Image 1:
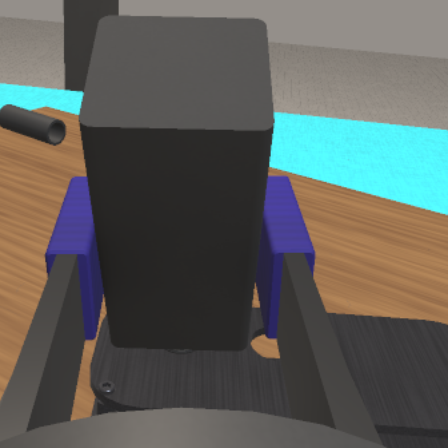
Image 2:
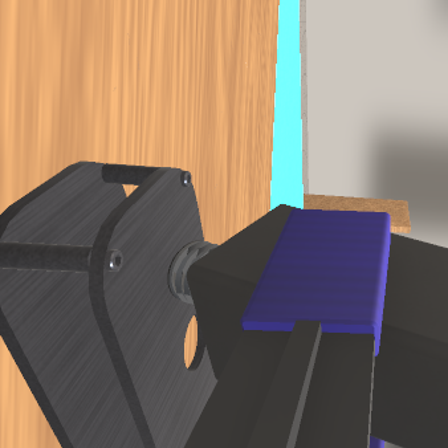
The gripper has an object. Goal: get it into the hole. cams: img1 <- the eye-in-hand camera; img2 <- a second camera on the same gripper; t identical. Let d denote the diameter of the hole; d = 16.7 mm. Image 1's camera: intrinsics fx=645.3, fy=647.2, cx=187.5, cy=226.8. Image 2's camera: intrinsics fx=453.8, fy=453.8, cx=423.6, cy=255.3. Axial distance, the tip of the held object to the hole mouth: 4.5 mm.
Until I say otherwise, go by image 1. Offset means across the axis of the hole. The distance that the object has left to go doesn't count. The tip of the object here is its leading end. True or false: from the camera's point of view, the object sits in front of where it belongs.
True
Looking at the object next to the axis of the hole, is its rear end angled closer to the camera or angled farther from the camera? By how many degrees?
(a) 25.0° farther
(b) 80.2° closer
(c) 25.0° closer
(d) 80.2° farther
c
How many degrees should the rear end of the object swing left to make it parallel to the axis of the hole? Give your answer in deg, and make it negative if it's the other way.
-0.2
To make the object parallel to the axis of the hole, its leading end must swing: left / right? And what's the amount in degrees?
0.2° left
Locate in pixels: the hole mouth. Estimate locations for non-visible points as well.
[280, 343]
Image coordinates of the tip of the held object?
[181, 329]
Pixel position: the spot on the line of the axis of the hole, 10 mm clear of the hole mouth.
[284, 313]
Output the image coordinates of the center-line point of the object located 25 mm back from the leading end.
[181, 275]
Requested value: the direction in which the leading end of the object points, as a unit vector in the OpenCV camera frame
[0.00, 0.64, 0.77]
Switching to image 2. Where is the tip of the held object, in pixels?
[192, 270]
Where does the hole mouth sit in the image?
[196, 341]
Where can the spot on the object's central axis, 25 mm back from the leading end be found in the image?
[277, 296]
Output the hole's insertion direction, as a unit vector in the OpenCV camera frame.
[-0.99, -0.05, -0.12]
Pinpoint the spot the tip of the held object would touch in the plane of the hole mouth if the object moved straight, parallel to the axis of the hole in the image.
[173, 269]
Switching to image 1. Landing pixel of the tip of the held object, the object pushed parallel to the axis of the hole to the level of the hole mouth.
[180, 343]
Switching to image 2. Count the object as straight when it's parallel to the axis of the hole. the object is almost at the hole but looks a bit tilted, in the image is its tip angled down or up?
its tip is angled up.
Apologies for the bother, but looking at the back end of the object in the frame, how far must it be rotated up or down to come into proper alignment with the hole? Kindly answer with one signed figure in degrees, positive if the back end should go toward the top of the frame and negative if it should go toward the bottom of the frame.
+14.0°
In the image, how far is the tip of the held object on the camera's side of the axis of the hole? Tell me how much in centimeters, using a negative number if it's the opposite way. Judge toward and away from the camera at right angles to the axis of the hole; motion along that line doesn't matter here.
2.06
